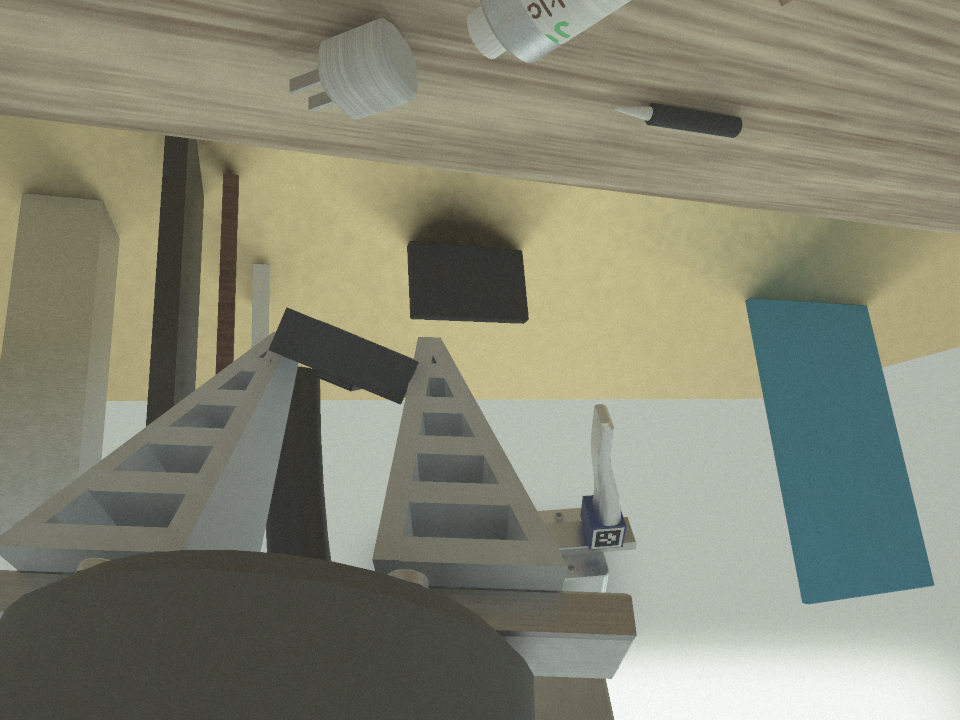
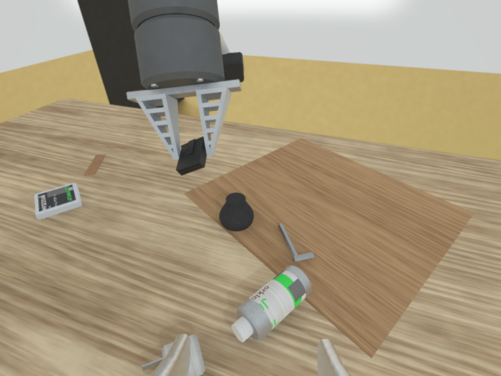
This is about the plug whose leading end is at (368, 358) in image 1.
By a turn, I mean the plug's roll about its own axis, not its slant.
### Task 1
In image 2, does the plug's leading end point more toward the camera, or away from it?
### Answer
toward

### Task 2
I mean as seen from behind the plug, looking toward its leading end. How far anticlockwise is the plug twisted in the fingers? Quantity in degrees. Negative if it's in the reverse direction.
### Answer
-21

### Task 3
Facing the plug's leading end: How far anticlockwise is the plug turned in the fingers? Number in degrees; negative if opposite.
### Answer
21

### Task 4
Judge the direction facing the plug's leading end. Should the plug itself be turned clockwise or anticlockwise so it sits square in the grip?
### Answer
clockwise

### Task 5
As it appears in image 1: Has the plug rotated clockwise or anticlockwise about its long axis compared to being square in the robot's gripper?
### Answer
clockwise
